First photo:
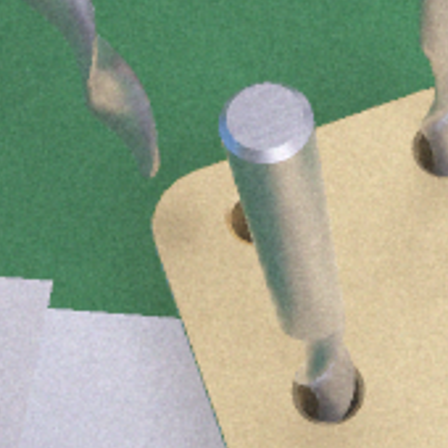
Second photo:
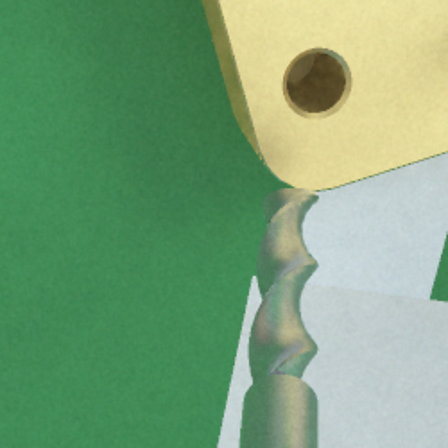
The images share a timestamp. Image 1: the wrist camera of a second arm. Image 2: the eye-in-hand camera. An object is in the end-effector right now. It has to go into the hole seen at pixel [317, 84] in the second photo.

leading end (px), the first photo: [147, 157]
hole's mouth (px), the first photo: [259, 214]
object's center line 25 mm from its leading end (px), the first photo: [77, 31]
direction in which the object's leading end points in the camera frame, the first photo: [0.22, 0.49, 0.84]
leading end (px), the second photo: [290, 199]
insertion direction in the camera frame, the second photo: [-0.13, -0.42, 0.90]
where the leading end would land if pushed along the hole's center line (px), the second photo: [278, 181]
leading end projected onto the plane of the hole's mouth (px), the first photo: [162, 191]
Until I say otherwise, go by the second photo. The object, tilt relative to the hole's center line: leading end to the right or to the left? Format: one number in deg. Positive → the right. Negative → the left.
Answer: 11
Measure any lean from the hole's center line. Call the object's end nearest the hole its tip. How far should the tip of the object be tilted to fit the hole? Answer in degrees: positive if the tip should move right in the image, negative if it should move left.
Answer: -11°
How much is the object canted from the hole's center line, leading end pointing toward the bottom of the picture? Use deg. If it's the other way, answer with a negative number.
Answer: -9
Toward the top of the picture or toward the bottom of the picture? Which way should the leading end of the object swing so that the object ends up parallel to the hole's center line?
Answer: down
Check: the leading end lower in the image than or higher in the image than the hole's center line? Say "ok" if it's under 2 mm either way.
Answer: lower
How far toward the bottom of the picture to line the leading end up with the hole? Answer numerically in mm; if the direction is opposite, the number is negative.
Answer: -15.1
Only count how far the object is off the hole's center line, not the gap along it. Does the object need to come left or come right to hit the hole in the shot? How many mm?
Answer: Right, 5.8 mm
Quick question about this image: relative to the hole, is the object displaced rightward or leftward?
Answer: It's displaced leftward.
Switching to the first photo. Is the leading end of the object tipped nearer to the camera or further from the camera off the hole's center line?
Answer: nearer
